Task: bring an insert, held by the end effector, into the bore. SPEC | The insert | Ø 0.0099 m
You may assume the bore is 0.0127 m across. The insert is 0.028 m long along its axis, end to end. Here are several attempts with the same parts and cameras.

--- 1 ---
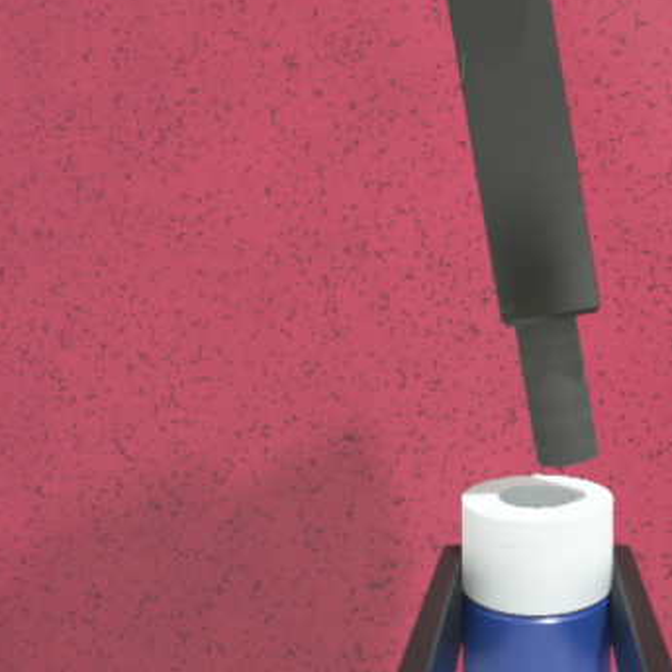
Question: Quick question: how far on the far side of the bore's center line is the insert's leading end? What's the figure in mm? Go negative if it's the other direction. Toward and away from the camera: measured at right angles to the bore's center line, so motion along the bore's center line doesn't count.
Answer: -2

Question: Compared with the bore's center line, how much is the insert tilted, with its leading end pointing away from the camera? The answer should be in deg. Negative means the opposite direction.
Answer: 0
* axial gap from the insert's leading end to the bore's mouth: 7 mm

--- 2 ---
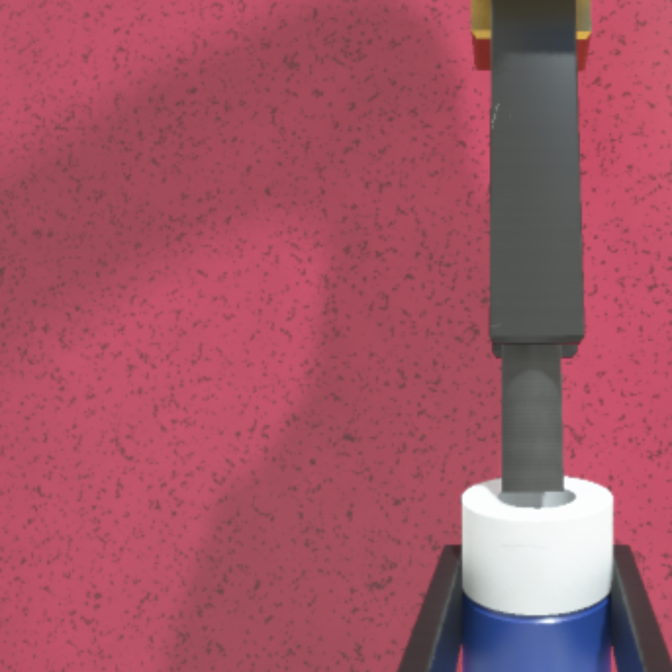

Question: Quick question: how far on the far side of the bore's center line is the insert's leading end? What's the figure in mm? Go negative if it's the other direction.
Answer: -2

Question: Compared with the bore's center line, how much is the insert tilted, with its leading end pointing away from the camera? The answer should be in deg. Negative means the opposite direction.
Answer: -16
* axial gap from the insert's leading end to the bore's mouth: 1 mm

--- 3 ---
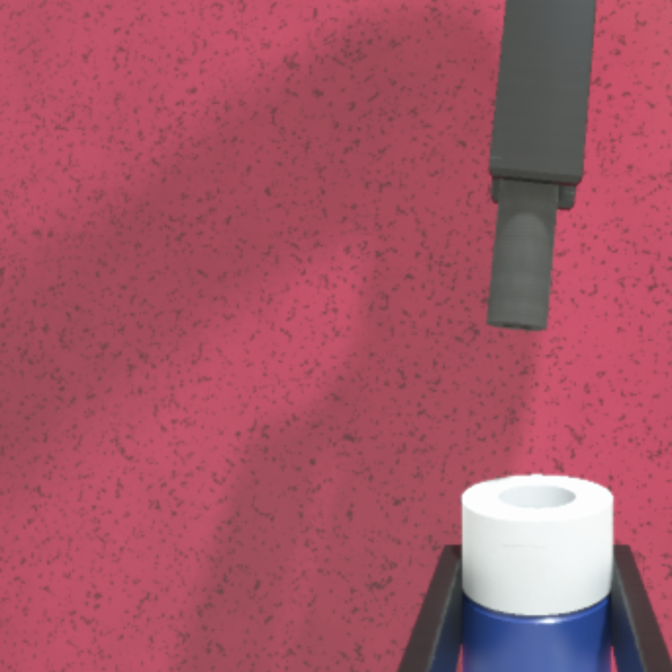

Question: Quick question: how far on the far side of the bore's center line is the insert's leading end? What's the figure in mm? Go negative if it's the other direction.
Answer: 1

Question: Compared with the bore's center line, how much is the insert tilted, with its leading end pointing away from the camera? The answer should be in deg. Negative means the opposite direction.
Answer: -11
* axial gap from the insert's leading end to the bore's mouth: 27 mm

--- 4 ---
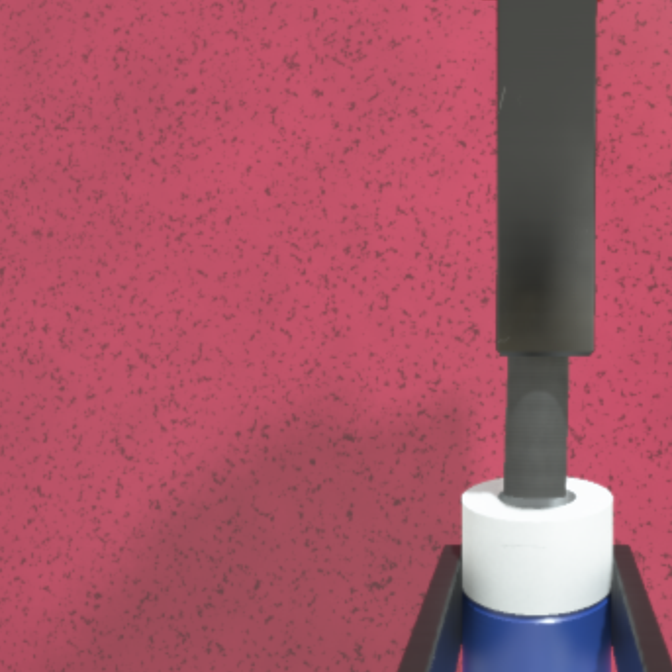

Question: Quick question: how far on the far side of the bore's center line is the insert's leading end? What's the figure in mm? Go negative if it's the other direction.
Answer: -3

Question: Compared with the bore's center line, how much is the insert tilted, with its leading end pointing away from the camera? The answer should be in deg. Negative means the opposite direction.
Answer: -11
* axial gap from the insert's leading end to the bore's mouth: 1 mm

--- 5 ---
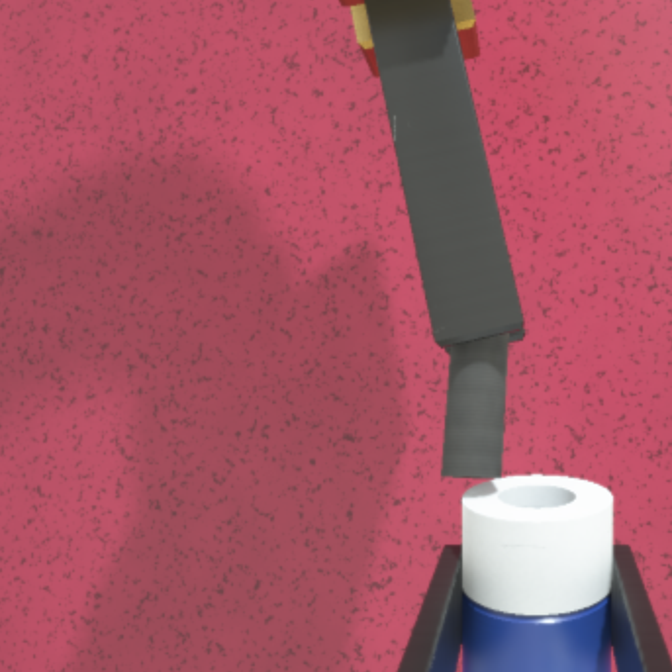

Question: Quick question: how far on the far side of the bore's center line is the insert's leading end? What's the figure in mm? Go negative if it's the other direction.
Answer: 2

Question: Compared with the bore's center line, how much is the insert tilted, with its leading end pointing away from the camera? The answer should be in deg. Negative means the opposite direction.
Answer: -18
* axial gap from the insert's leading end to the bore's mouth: 2 mm

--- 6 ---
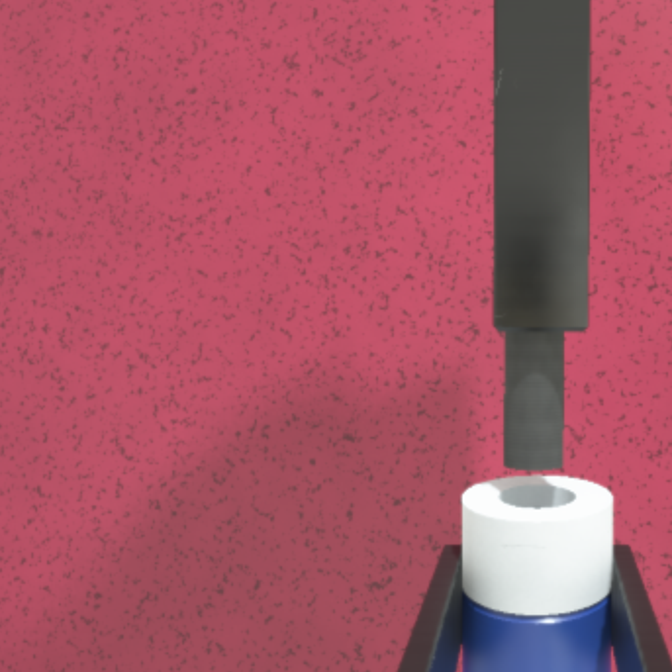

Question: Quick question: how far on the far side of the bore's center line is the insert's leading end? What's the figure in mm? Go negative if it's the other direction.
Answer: 2

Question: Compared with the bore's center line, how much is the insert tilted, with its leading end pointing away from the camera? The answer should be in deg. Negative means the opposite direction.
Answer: -5
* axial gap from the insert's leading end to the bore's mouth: 4 mm

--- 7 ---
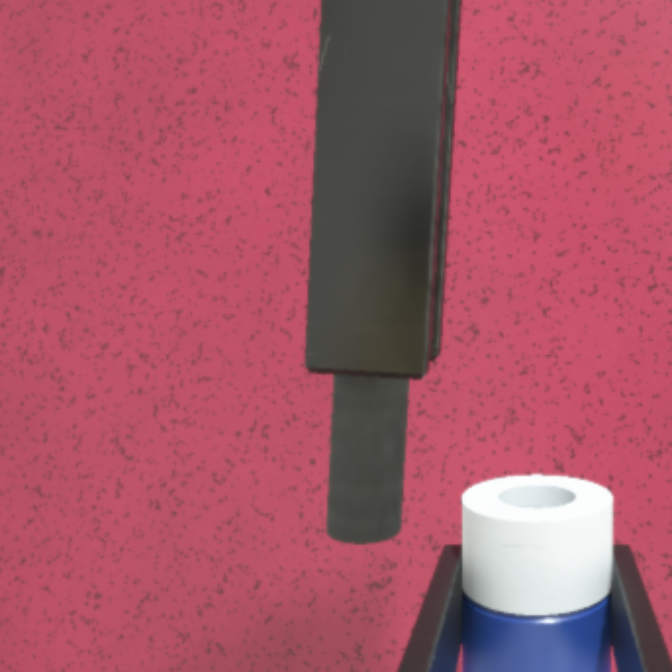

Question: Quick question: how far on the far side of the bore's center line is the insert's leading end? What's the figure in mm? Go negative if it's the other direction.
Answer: -15

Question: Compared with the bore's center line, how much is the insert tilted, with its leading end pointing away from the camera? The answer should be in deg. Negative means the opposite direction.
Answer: 3
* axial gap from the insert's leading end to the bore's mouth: 1 mm

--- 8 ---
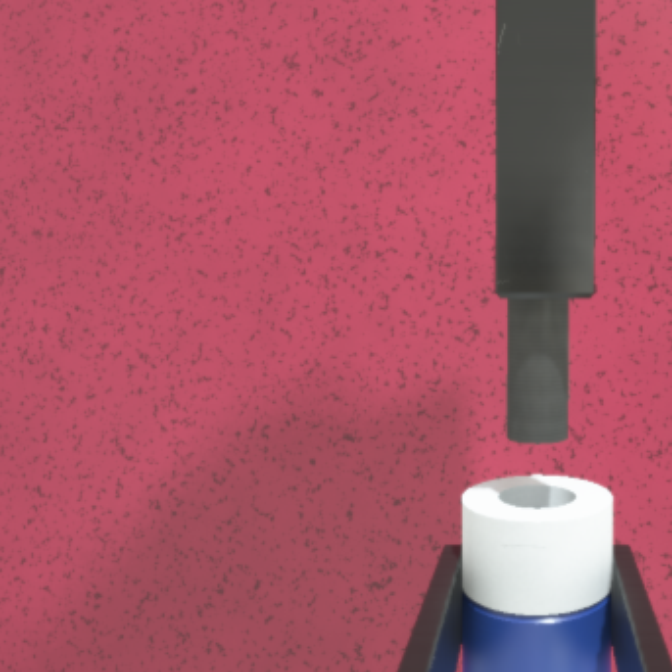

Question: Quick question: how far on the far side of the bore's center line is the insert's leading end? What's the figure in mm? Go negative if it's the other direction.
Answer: 0

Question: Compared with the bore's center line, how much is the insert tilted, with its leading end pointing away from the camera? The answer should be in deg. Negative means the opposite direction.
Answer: 0
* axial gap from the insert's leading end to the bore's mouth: 10 mm
